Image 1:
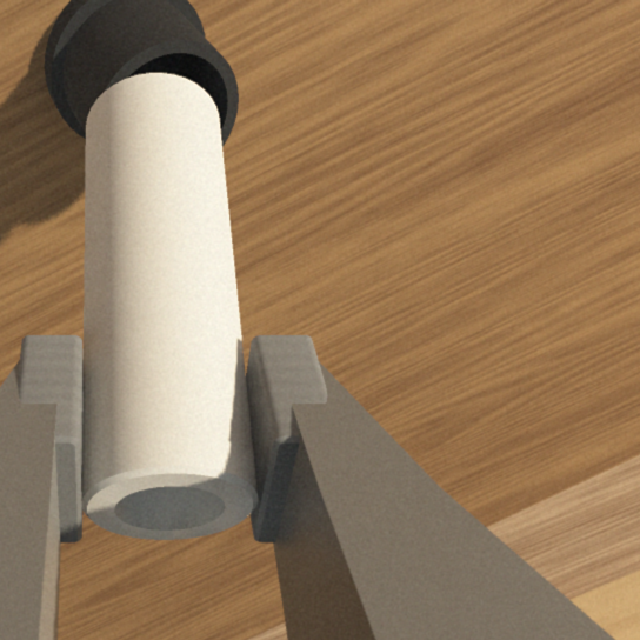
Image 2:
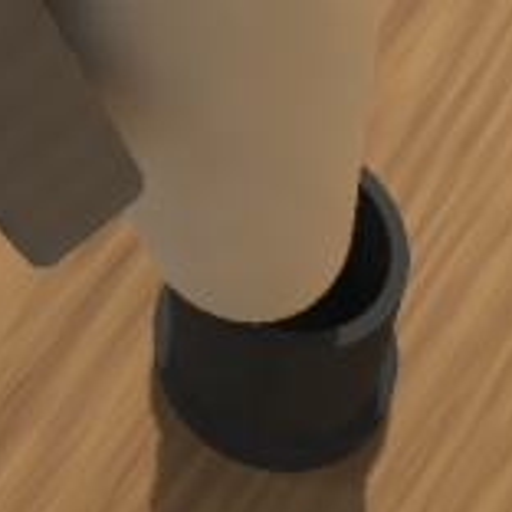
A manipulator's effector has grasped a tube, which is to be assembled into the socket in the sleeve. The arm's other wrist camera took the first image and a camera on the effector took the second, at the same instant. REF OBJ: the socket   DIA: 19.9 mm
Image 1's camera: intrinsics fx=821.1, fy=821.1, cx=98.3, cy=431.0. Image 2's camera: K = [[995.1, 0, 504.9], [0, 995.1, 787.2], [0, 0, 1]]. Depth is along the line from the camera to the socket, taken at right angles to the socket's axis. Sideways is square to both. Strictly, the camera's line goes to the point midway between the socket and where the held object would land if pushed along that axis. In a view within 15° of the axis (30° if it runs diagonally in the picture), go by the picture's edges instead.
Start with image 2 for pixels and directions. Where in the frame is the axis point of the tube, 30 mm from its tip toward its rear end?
(213, 44)

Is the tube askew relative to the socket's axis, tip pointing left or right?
right

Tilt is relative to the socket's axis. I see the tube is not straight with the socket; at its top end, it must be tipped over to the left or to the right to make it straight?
It must be tipped to the right.

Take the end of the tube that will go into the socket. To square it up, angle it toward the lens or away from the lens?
Toward the lens

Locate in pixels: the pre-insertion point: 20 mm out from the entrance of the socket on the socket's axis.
(308, 67)

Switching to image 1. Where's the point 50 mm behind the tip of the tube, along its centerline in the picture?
(165, 427)

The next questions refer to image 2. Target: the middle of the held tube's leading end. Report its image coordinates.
(243, 205)

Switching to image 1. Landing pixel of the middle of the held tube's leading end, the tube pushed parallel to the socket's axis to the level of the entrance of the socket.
(139, 113)

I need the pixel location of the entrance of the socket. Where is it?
(167, 118)

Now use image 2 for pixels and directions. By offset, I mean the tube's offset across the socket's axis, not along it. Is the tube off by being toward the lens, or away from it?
Toward the lens, 2.0 mm.

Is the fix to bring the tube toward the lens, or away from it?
Away from the lens, 2.0 mm.

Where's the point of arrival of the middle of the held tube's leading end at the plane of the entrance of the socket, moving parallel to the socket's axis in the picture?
(242, 245)

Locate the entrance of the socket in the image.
(290, 237)

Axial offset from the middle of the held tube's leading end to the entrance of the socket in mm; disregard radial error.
5.5 mm

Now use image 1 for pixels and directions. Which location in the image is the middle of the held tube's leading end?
(152, 130)

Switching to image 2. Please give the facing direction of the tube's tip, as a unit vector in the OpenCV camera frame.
[-0.19, -0.23, 0.96]
